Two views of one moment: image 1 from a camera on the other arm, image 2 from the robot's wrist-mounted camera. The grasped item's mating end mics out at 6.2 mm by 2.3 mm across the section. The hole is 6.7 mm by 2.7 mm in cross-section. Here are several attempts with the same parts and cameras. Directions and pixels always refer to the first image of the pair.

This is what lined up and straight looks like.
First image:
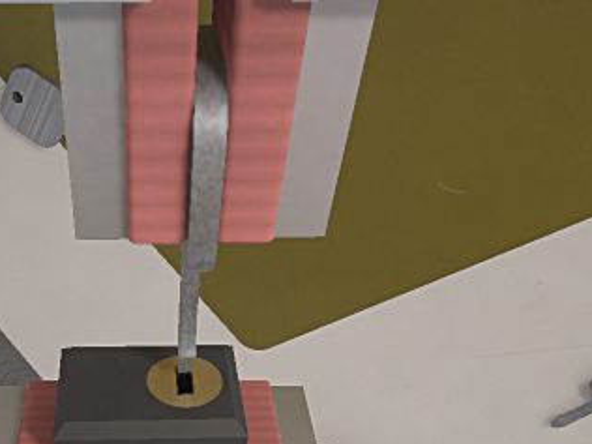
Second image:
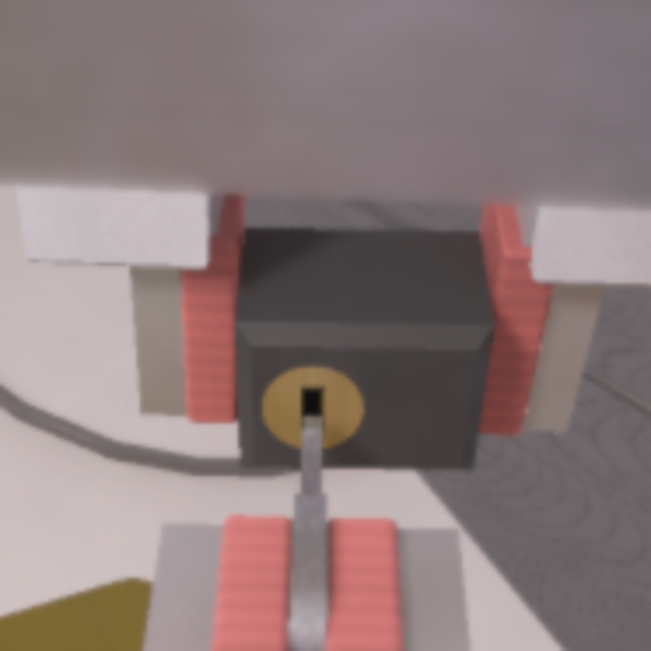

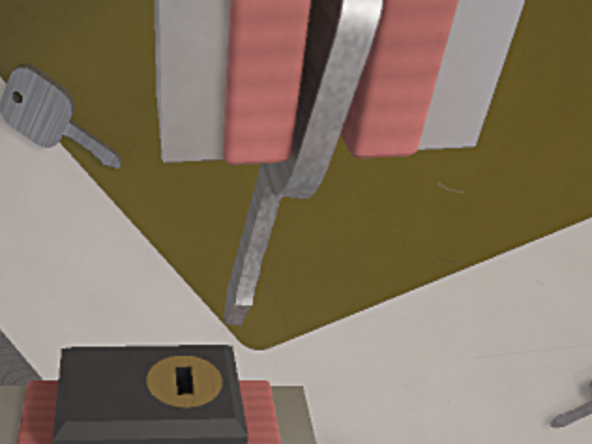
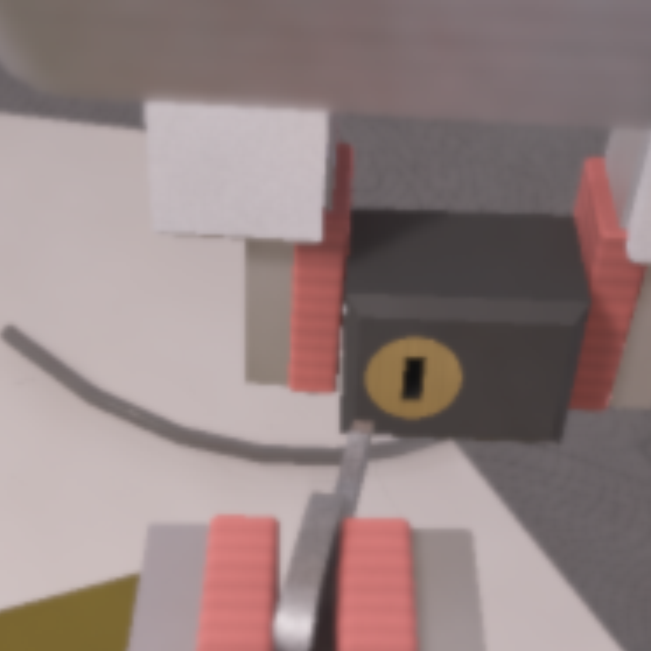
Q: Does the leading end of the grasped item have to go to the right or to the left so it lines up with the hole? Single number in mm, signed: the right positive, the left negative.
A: -6.4

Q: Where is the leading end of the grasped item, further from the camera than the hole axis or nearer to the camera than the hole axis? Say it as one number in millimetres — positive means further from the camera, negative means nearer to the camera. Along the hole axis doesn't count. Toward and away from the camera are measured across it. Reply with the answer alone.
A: -1.3
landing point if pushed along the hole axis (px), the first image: [224, 389]
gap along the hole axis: 13.5 mm

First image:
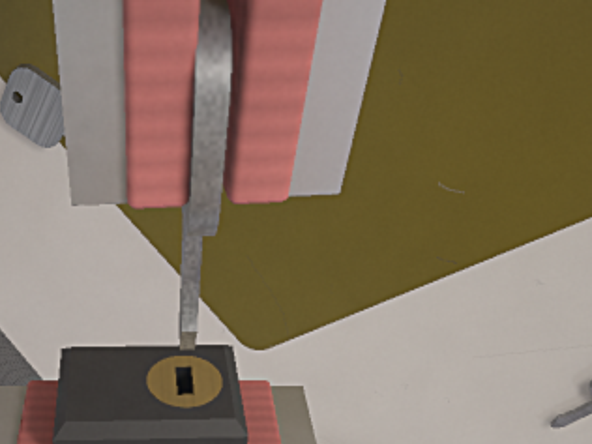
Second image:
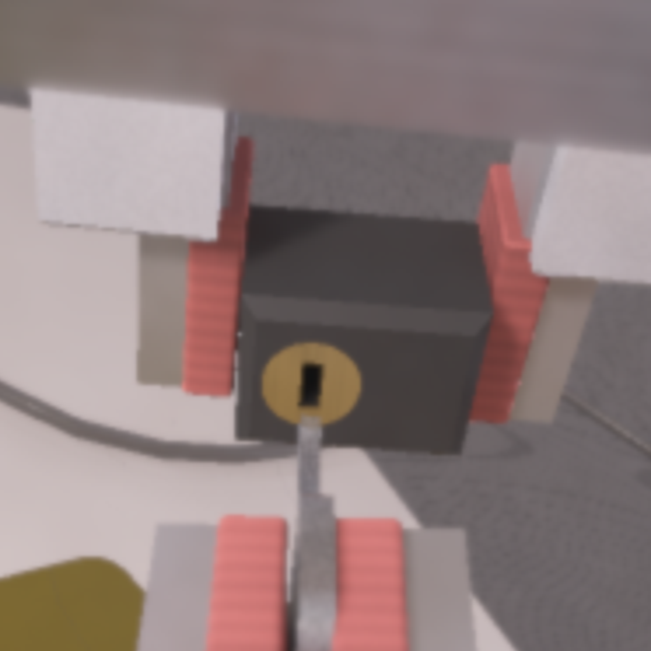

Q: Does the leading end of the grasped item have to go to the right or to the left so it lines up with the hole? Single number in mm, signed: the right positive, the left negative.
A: -0.1

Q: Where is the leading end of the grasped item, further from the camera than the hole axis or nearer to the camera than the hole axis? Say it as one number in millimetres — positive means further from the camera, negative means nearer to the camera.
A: 0.1
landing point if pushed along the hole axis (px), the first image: [185, 380]
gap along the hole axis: 7.3 mm

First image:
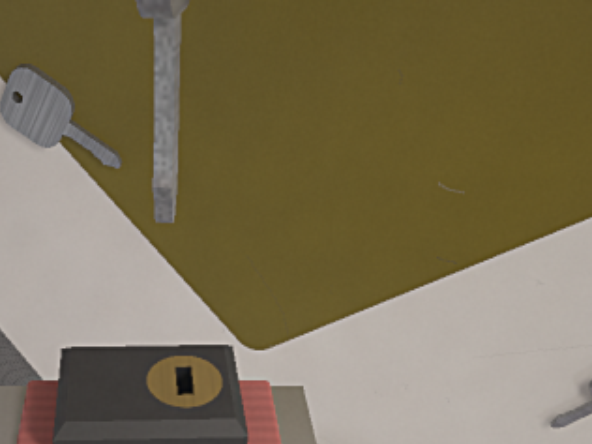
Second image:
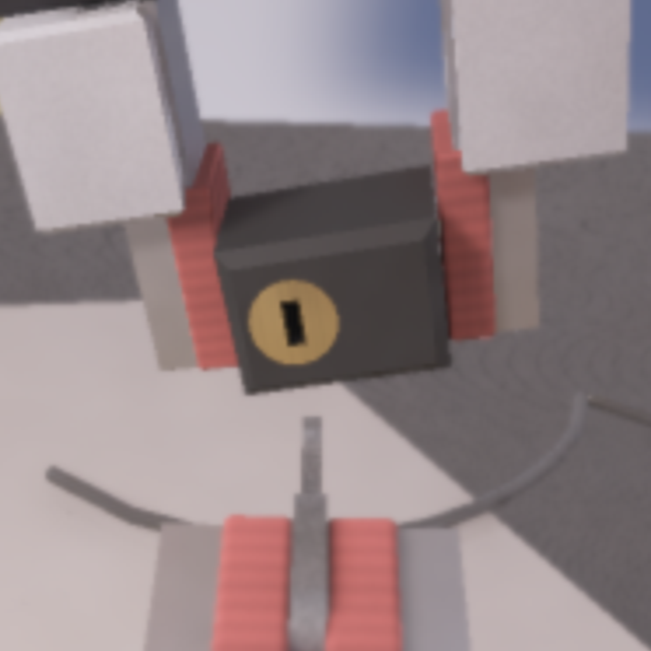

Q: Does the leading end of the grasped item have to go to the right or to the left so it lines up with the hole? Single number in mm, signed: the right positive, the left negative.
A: 3.7

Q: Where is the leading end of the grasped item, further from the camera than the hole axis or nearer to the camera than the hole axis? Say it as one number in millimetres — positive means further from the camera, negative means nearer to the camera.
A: 0.4
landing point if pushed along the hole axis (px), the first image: [161, 378]
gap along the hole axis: 27.7 mm
